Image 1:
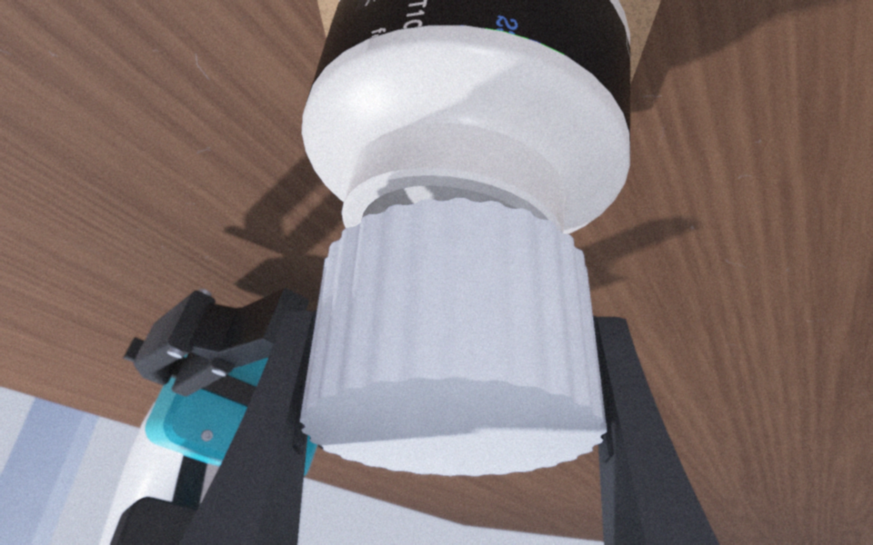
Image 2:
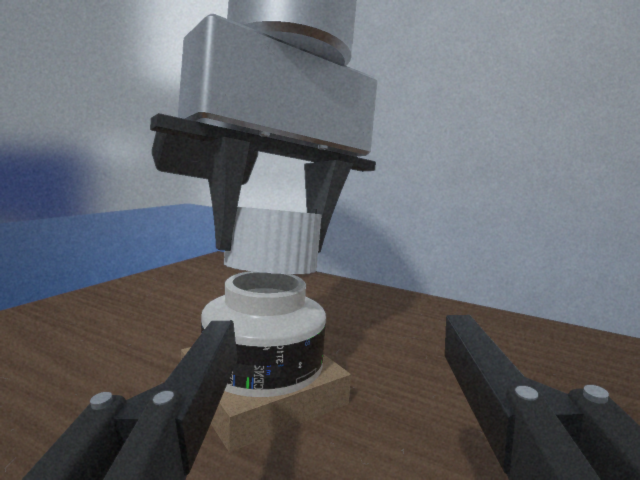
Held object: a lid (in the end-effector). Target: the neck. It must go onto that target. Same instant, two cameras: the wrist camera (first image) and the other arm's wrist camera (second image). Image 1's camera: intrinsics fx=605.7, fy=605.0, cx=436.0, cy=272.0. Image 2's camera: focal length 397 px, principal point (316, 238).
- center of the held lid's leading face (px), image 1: (454, 280)
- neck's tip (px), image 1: (450, 238)
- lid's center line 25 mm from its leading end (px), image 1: (452, 409)
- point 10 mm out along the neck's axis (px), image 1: (443, 285)
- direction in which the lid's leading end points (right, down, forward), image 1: [0.03, -0.84, 0.54]
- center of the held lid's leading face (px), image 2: (270, 266)
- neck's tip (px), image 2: (266, 281)
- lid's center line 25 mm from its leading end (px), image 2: (274, 218)
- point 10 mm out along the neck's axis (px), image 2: (266, 263)
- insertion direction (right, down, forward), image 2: [-0.06, 0.98, 0.21]
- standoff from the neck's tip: 8.4 mm
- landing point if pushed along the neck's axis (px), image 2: (270, 281)
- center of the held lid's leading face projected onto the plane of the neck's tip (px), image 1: (460, 241)
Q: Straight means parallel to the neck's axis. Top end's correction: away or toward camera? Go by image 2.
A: toward
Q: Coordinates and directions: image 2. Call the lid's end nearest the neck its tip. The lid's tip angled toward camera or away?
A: toward
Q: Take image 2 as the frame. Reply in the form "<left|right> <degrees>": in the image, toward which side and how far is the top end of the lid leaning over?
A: right 3
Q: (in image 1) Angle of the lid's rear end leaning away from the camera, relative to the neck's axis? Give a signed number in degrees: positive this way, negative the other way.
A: -7
